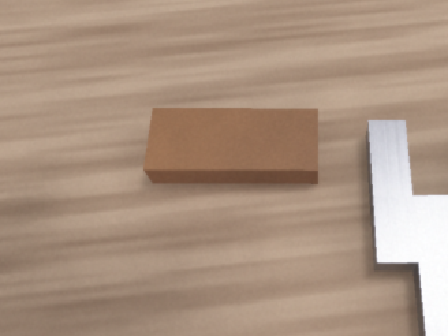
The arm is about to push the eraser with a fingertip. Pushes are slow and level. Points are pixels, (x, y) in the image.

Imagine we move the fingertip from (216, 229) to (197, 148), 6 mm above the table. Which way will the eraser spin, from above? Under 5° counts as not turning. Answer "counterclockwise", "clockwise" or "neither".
clockwise

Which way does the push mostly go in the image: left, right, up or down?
up
